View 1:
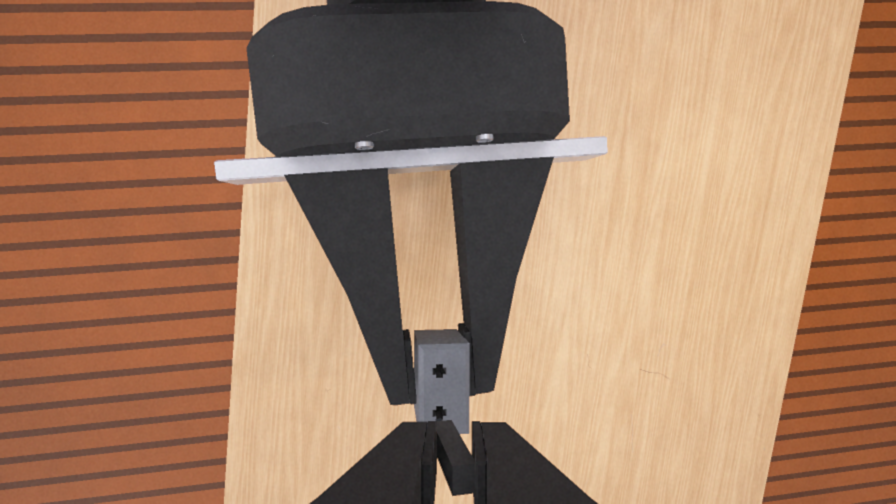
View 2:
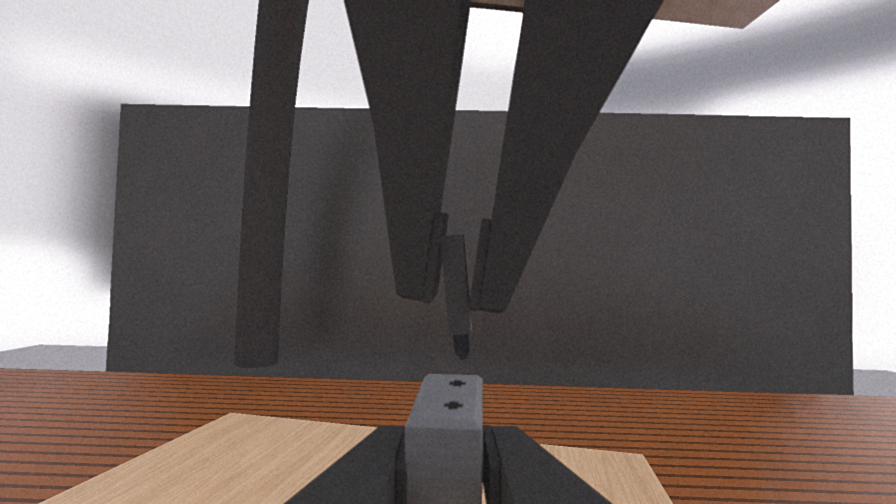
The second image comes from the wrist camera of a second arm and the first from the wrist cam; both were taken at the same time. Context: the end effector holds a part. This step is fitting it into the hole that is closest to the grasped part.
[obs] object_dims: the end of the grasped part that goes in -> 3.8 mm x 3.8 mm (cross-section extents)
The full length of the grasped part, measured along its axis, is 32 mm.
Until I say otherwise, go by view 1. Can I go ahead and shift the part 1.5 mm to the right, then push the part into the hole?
Not yet. Swing the part's back end 4° to the left and 2° nearer to the camera, pivoting on its leading end. Then make that move, and push it straight in.
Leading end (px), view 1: [436, 422]
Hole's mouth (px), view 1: [439, 412]
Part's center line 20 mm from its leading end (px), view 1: [452, 454]
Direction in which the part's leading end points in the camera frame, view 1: [-0.22, -0.01, 0.98]
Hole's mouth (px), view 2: [457, 383]
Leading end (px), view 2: [463, 358]
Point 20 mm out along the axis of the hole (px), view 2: [456, 305]
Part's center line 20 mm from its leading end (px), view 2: [456, 280]
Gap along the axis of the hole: 6.3 mm
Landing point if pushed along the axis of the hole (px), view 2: [463, 383]
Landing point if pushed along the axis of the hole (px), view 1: [434, 414]

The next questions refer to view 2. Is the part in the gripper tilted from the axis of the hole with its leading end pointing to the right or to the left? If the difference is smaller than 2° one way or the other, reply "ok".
Right
